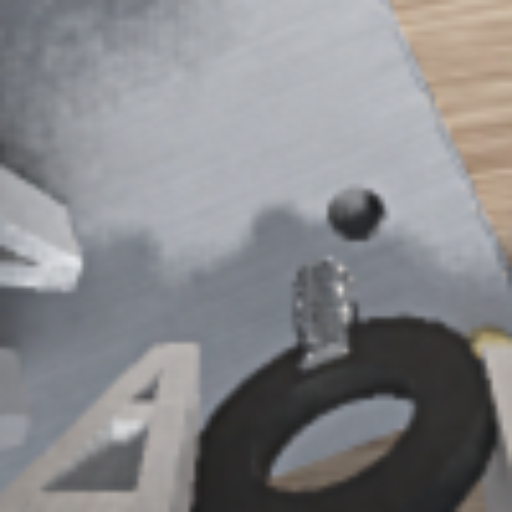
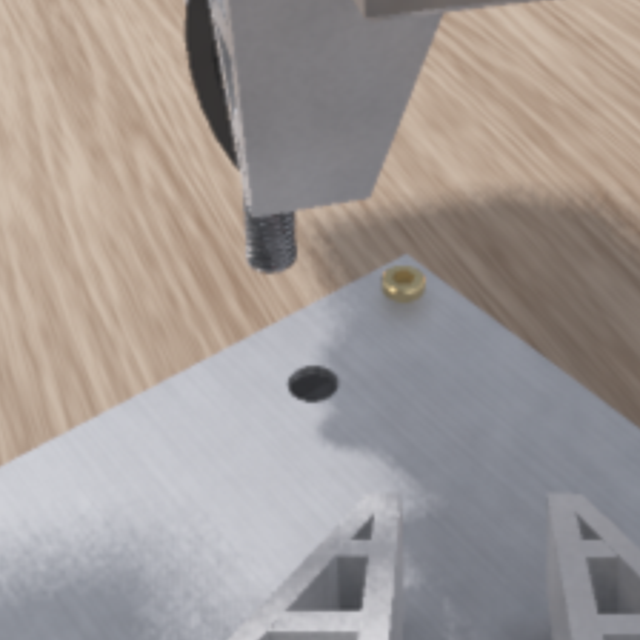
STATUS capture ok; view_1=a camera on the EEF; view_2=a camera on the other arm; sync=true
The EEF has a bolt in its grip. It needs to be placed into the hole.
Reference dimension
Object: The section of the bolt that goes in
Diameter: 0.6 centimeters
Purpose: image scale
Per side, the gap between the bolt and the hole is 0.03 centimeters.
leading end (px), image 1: (323,285)
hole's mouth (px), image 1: (356,214)
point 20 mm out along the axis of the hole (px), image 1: (366,311)
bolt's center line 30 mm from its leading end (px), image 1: (346,494)
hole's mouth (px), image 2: (313,383)
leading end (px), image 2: (271,259)
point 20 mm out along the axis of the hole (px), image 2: (311,262)
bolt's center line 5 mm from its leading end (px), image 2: (270,223)
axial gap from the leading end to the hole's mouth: 0.025 m
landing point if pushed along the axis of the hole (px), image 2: (276,416)
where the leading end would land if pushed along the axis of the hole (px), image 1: (317,166)
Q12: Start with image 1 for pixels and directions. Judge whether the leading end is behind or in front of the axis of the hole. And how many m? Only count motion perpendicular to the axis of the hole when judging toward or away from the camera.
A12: in front, 0.006 m
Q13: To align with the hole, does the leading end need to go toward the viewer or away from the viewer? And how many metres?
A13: away, 0.006 m
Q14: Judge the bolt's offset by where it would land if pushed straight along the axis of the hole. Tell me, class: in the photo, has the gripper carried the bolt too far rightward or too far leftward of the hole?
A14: It has carried it too far leftward.
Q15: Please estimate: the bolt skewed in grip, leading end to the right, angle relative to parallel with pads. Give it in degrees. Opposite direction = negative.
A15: -3
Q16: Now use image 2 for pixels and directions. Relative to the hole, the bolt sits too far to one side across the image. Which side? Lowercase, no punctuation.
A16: left
